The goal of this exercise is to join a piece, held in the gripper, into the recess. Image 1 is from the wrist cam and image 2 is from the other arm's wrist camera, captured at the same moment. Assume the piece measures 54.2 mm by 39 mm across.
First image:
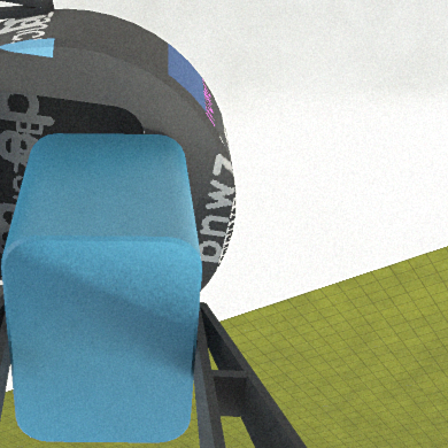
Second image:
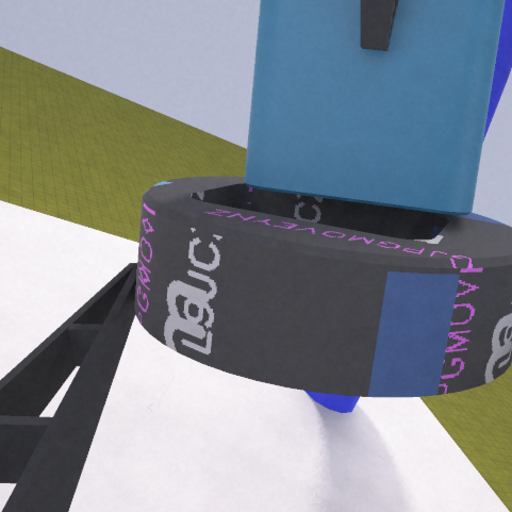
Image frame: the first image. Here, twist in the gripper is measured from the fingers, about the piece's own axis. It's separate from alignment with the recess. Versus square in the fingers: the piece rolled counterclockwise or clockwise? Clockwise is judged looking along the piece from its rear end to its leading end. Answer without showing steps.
counterclockwise

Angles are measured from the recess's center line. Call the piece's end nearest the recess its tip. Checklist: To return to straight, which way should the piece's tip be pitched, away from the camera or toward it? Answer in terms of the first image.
The tip should be pitched 1.9° toward the camera.

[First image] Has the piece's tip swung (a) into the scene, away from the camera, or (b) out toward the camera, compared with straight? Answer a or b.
a

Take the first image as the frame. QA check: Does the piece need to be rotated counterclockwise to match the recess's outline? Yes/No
No

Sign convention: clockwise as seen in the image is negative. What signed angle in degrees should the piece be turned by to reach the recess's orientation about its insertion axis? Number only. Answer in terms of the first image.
-6.8

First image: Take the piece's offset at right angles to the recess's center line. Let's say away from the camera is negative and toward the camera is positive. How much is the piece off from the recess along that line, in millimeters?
-4.3 mm
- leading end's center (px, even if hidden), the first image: (107, 229)
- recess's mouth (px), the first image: (56, 200)
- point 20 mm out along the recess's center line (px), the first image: (46, 240)
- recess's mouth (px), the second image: (325, 207)
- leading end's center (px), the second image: (362, 195)
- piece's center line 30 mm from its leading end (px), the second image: (377, 73)
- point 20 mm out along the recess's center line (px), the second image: (336, 122)
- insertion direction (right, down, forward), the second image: [-0.14, 0.96, 0.24]
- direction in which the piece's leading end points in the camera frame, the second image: [-0.12, 0.97, 0.20]
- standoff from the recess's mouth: 2.5 mm
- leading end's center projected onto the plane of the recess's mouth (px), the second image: (360, 204)
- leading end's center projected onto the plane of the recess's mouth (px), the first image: (108, 224)

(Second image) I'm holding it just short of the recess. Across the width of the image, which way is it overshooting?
To the right.

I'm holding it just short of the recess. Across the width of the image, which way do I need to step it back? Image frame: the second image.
To the left.

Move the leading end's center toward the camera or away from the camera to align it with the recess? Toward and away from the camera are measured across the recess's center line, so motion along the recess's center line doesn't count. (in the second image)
toward

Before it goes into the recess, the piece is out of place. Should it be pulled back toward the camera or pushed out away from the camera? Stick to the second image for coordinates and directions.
Pulled back
